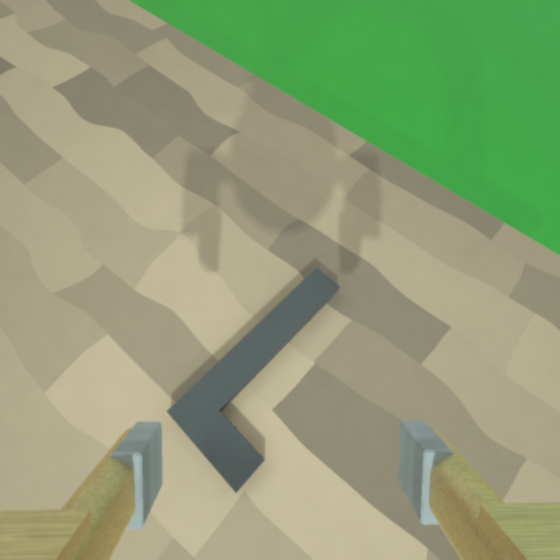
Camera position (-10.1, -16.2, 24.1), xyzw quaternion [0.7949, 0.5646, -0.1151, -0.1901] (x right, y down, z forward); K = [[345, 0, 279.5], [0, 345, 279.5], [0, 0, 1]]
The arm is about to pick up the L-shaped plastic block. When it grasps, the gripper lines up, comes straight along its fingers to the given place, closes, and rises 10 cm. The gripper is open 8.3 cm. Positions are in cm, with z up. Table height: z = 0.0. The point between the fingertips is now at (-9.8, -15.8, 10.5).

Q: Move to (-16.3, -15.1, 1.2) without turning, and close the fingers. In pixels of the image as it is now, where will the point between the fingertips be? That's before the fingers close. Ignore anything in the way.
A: (253, 344)

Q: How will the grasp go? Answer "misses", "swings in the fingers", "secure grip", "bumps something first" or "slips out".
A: slips out

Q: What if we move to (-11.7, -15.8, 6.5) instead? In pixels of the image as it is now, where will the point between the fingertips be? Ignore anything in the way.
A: (264, 408)

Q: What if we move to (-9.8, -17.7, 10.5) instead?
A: (227, 474)
